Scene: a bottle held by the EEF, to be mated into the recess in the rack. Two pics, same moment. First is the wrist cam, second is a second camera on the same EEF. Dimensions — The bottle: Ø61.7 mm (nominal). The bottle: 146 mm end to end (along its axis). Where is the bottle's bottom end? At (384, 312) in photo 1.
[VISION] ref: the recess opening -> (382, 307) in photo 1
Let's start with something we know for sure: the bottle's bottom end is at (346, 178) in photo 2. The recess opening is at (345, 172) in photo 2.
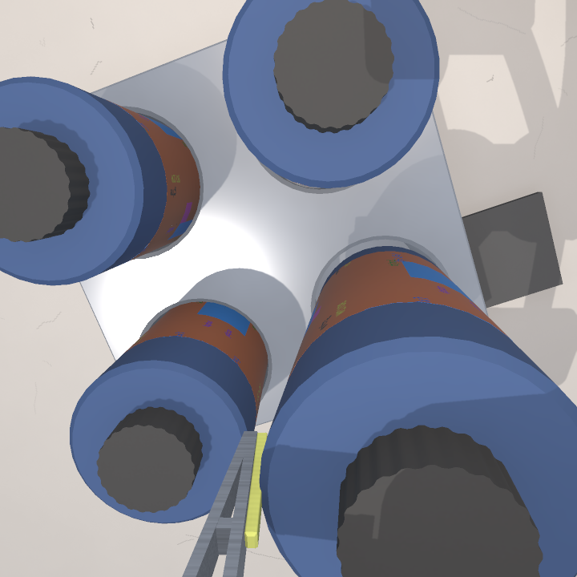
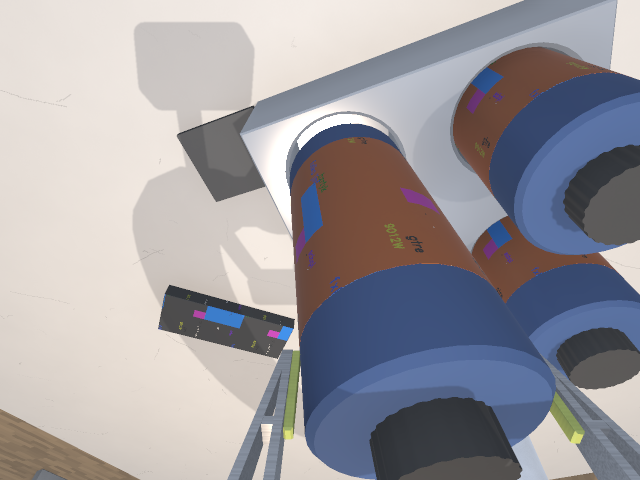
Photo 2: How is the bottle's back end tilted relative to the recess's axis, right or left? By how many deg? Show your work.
Leading end at (346, 178)
50 mm back along its center line: (364, 232)
If it were straight, that would be at (351, 231)
The difference has a component of 13.3 px right
At about 2.34 px/mm, that's 13.3 / 2.34 = 5.7 mm
Its back end leans asin(5.7 / 50) = 7° that way, so its leading end points left
Answer: 7° right

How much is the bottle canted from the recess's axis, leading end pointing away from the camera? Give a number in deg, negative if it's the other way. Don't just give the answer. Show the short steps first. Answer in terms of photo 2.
If it were straight, the bottle would be seen about 27° from end-on
It's seen about 29° from end-on
Its back end leans 29 - 27 = 2° farther from the camera, so its leading end points closer to the camera
Answer: -2
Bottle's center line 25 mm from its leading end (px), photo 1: (388, 328)
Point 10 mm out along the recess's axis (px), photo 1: (385, 312)
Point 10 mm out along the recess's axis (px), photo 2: (346, 180)
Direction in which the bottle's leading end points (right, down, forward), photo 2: [-0.10, -0.60, 0.80]
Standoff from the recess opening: 8.2 mm
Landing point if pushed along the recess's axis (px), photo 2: (345, 172)
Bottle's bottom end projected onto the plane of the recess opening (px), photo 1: (381, 307)
